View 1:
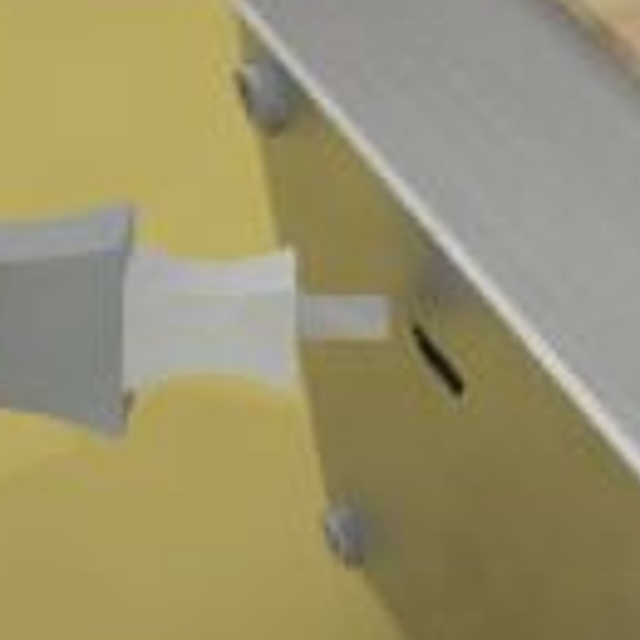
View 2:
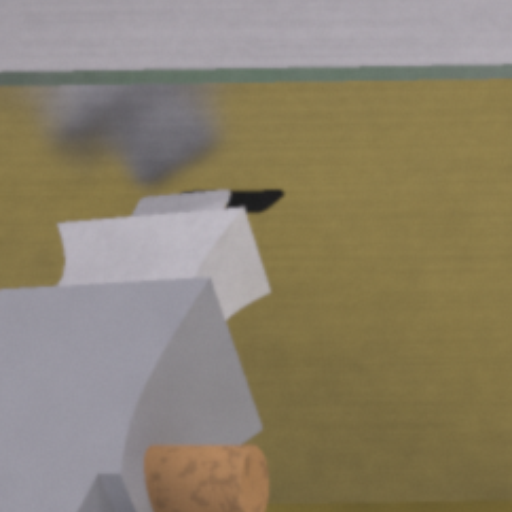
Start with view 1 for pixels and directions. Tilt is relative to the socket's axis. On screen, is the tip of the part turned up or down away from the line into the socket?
down

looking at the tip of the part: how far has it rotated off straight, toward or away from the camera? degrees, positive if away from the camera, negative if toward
-12°

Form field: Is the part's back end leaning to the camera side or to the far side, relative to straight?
The back end leans 12° to the far side.

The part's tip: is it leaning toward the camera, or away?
toward

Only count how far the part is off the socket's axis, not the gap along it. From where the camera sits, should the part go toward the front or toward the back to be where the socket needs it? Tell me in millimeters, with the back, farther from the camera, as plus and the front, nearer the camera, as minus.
-1.1 mm

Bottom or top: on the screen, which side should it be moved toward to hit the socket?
bottom
